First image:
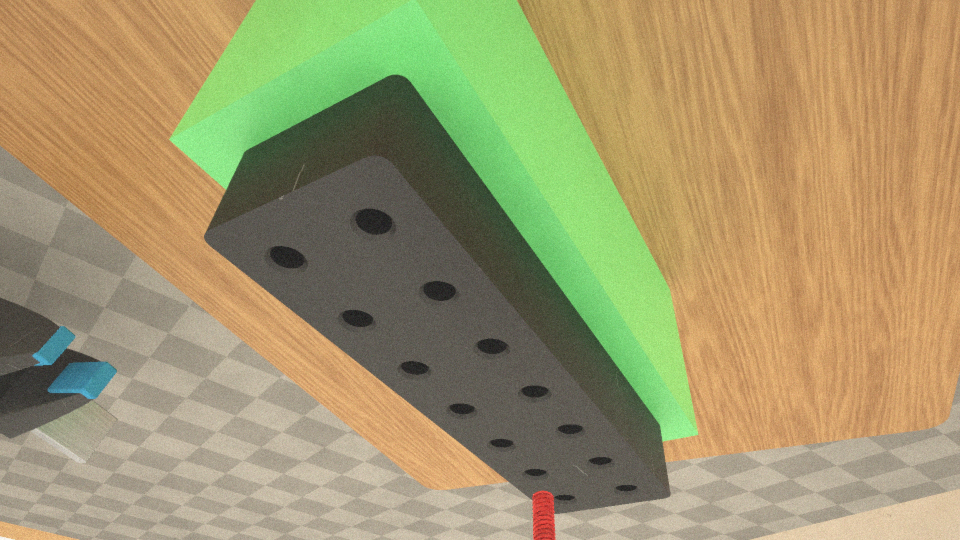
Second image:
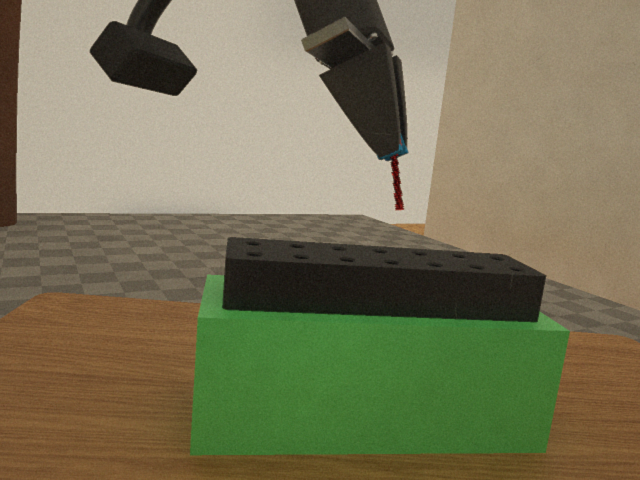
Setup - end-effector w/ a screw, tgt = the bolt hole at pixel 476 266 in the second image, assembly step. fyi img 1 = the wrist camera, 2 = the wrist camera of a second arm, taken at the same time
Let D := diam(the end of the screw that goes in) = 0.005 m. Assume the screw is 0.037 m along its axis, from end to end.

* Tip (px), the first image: (542, 496)
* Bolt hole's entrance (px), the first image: (535, 474)
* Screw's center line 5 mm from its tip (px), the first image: (543, 516)
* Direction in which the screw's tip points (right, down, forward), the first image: [0.05, -0.58, 0.82]
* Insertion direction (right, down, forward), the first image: [0.05, -0.75, 0.66]
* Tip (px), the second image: (399, 210)
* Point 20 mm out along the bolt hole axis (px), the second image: (482, 227)
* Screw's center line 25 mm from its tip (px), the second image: (394, 160)
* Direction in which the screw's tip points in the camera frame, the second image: [0.12, 0.99, 0.10]
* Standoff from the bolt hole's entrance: 22.4 mm
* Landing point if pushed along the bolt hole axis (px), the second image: (394, 252)
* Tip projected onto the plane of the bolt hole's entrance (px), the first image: (541, 408)

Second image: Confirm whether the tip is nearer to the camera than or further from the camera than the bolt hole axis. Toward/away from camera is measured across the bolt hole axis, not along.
Further

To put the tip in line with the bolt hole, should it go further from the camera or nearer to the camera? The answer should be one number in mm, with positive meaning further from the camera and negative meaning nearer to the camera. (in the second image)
-3.8
